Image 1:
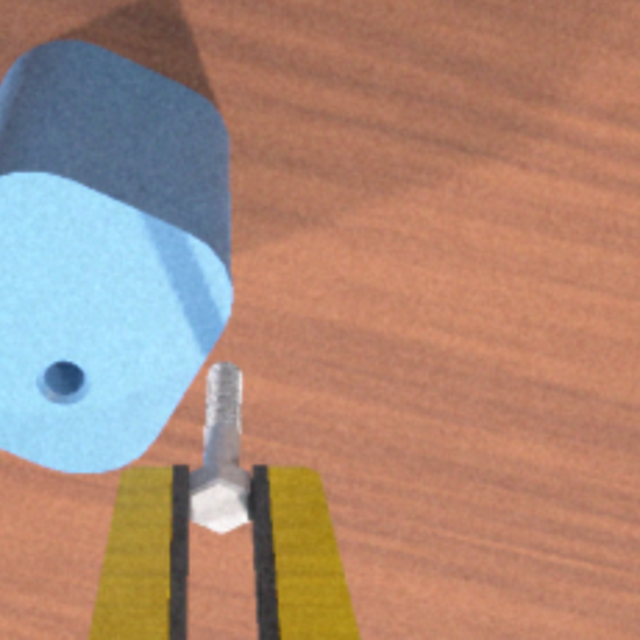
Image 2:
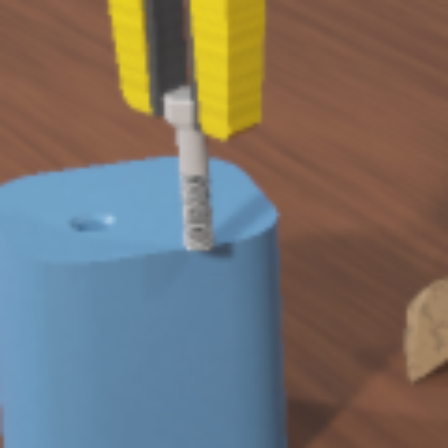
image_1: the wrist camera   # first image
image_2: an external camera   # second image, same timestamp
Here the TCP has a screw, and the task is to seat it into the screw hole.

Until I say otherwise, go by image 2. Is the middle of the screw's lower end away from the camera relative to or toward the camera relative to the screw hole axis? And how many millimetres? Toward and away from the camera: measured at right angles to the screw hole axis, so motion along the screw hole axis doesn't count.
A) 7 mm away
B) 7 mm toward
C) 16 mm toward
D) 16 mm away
C

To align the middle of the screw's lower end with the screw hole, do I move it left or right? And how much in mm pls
18 mm left

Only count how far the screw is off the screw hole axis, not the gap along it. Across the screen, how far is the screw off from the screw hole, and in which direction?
18 mm to the right

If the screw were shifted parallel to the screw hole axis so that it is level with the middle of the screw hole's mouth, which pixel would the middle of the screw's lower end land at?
(200, 254)

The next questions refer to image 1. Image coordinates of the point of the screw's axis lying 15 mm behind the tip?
(222, 447)

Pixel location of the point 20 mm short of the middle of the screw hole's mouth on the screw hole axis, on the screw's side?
(46, 482)

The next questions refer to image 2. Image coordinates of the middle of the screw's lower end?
(199, 245)

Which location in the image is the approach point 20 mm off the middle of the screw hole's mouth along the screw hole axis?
(86, 111)

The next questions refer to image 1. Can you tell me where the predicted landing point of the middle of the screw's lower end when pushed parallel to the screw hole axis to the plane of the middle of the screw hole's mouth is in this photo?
(225, 367)

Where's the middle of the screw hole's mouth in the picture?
(63, 382)

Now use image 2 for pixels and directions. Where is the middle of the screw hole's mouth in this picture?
(92, 222)

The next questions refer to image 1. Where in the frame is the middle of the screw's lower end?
(225, 374)

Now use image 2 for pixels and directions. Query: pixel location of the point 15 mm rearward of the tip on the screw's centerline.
(193, 157)
